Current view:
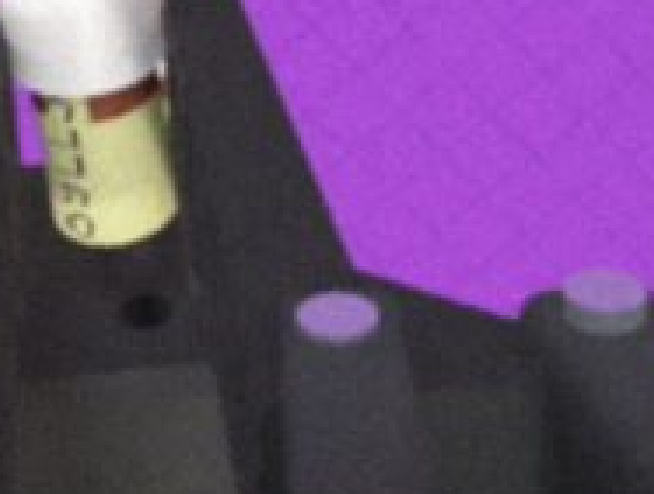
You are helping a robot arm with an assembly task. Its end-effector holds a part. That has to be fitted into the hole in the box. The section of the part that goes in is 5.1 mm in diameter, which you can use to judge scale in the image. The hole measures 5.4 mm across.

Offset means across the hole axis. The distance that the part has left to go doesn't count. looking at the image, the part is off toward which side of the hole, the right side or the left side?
the left side
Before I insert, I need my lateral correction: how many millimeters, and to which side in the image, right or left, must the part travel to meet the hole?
1.5 mm, right
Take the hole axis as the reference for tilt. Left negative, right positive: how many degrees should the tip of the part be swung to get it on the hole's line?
-4°
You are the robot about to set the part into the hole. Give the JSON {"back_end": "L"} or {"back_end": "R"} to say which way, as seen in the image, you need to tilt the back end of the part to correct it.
{"back_end": "R"}
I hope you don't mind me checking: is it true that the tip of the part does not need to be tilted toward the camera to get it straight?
No
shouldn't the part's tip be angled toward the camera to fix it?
yes
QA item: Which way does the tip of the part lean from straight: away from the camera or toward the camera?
The tip leans 3° away from the camera.
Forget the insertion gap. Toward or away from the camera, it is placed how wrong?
Too much toward the camera
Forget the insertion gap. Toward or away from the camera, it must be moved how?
Away from the camera
